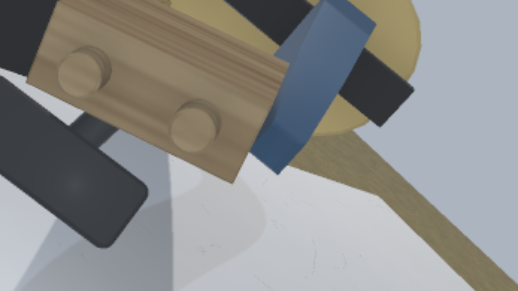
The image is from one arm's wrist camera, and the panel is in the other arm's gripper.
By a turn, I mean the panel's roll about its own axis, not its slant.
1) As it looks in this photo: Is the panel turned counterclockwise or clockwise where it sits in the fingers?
counterclockwise
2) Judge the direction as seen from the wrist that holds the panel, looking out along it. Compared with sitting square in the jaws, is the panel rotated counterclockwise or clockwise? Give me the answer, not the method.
clockwise
